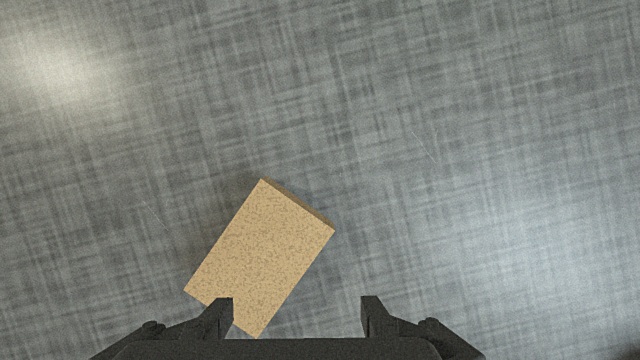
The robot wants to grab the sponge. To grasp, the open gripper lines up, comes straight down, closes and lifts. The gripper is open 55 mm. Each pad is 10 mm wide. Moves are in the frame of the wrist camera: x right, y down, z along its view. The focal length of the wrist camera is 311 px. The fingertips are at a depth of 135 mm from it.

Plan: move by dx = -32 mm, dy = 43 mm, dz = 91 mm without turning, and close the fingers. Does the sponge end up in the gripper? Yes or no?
No
